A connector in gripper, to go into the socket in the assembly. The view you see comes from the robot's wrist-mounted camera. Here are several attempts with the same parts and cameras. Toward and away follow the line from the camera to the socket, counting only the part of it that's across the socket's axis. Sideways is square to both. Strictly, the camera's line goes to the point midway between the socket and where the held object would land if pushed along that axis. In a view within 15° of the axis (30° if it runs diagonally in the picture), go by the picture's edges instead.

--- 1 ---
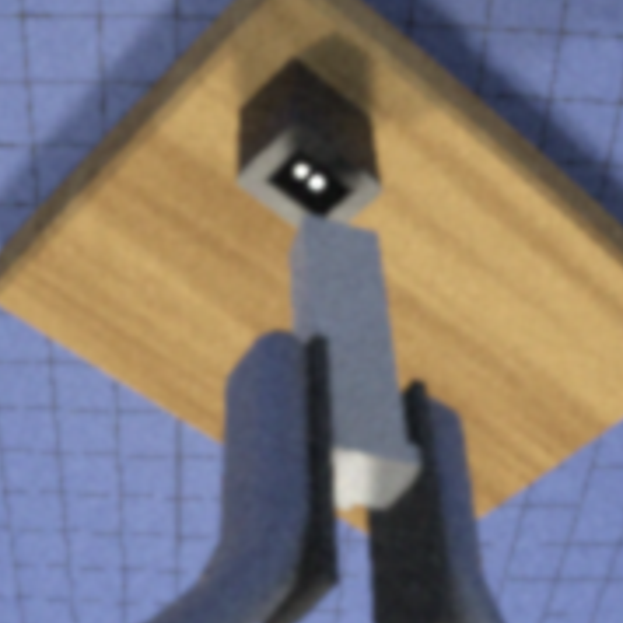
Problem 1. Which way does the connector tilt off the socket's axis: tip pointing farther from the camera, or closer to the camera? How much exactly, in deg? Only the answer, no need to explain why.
0°

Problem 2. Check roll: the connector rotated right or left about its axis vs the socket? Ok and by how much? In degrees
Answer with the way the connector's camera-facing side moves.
26° left

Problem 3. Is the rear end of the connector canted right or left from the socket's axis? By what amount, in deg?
1° right

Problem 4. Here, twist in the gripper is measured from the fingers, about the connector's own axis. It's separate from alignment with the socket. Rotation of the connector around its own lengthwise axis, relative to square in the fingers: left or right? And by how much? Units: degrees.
15° left

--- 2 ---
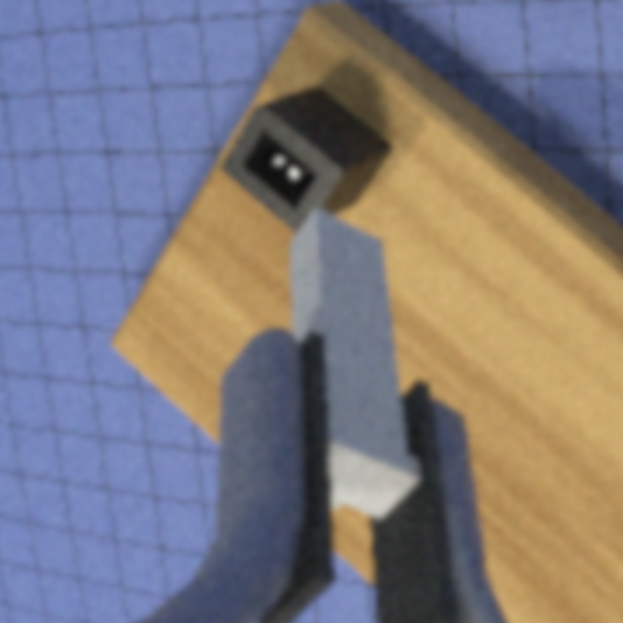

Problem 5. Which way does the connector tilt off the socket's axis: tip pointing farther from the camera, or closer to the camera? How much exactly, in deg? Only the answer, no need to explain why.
15° farther

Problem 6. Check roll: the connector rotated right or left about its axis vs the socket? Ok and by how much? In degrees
3° right

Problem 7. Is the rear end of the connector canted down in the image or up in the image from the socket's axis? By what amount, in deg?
31° down

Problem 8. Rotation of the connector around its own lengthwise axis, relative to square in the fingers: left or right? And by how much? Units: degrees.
0°

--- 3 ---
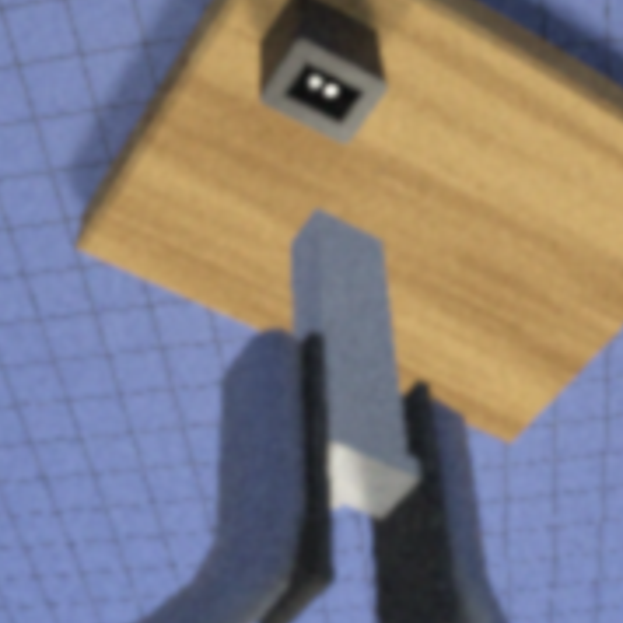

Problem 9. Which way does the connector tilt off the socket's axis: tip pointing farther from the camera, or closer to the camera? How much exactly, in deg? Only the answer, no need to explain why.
0°

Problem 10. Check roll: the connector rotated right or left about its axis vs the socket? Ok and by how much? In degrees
0°

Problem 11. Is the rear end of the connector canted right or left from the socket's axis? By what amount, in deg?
0°

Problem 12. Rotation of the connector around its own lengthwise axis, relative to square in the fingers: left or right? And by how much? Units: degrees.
0°

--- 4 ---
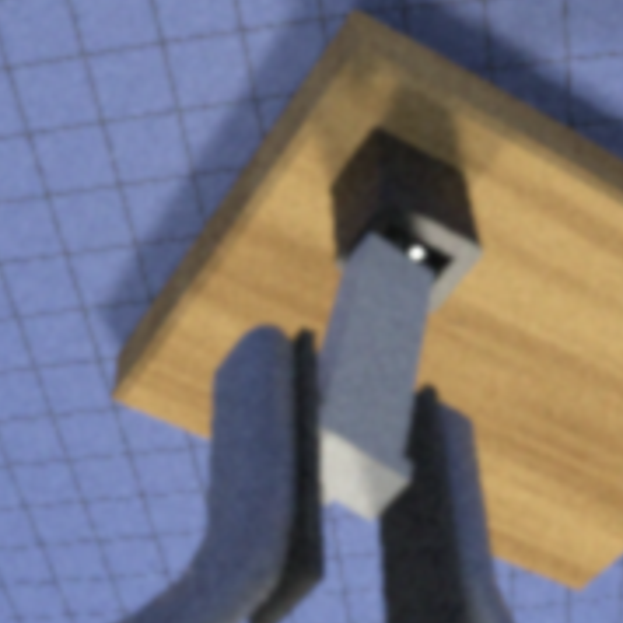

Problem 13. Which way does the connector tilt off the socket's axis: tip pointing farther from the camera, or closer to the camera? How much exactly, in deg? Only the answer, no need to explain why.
9° farther

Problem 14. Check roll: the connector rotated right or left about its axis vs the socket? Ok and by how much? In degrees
0°

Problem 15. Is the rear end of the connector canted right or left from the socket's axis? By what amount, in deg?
10° left

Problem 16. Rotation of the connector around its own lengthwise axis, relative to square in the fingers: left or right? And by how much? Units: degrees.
0°

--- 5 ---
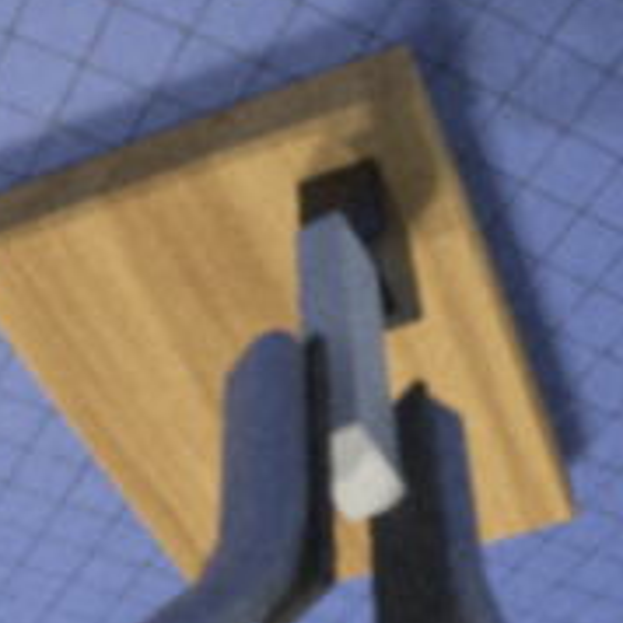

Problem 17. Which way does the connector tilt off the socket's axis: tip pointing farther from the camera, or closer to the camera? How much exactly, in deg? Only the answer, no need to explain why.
5° farther

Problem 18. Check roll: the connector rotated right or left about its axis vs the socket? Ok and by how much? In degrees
8° left

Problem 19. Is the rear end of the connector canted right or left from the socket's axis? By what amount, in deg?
0°

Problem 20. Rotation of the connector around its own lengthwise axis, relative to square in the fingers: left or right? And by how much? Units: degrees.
30° right

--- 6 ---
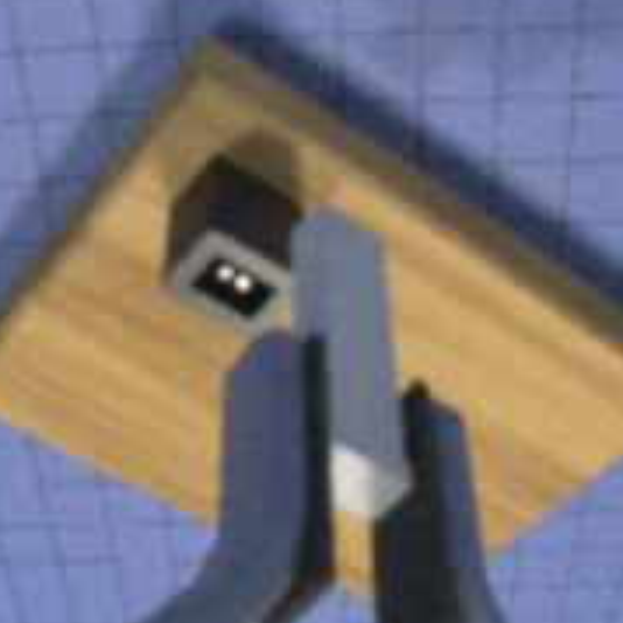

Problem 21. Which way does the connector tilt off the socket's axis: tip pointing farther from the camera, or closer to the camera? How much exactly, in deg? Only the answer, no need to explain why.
1° closer

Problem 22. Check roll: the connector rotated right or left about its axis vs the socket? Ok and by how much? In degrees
0°

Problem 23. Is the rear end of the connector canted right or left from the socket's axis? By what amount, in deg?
0°

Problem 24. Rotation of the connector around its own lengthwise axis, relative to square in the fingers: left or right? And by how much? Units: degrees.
6° right

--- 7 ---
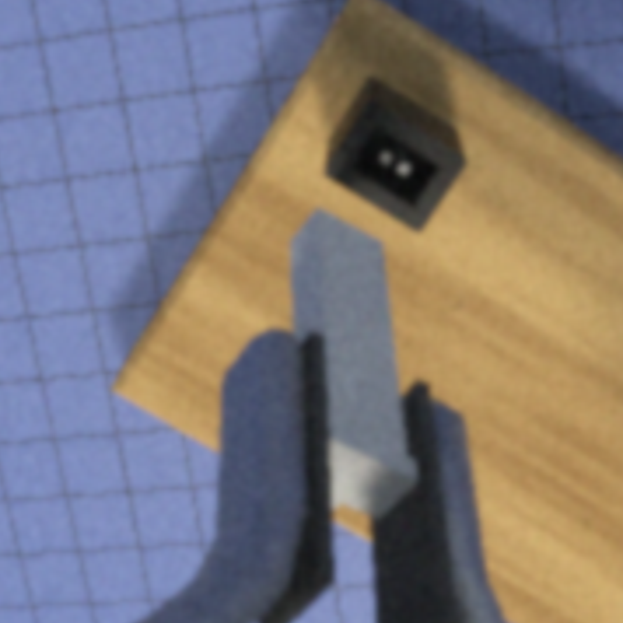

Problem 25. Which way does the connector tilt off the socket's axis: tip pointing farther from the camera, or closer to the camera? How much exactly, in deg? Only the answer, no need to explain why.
19° closer

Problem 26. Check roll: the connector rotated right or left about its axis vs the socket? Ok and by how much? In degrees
2° right

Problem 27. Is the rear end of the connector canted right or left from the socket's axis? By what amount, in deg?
5° right

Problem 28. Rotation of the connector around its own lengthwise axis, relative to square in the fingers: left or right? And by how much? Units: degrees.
2° right

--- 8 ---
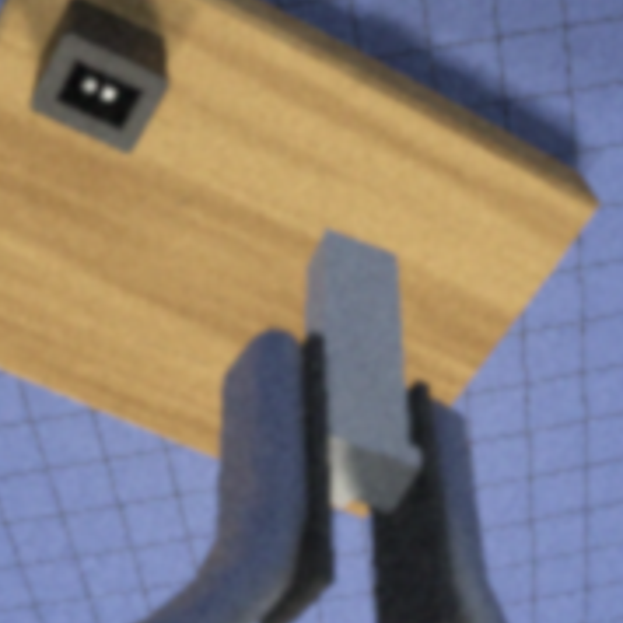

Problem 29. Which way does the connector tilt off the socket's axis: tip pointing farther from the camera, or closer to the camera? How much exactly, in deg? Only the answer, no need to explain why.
2° closer

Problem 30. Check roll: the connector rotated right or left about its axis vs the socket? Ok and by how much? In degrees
8° left

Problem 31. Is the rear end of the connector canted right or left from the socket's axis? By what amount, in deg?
8° left

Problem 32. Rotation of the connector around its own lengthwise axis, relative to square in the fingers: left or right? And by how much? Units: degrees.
9° left
